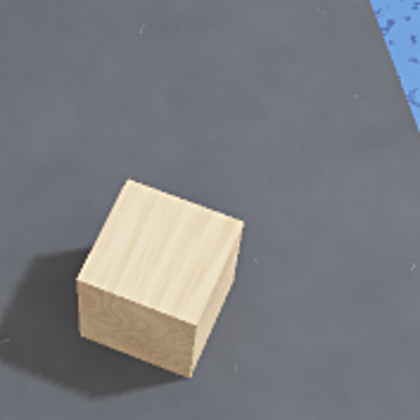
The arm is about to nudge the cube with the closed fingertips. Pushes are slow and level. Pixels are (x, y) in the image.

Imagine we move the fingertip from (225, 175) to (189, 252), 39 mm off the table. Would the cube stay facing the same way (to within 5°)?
No

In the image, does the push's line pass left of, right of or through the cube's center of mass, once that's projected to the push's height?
Right of it

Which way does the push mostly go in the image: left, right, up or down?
down
